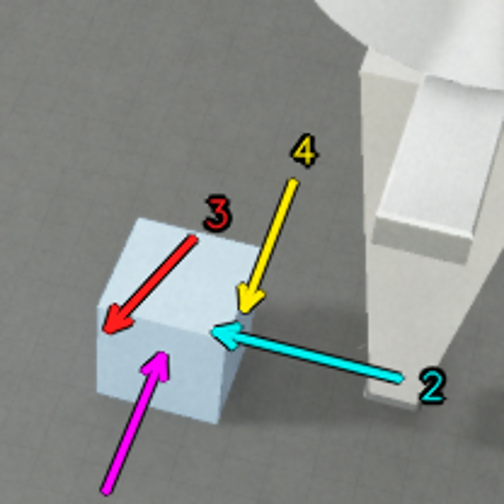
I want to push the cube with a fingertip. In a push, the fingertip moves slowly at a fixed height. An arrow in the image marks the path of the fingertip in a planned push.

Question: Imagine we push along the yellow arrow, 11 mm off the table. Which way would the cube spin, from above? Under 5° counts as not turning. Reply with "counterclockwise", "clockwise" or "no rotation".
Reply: clockwise
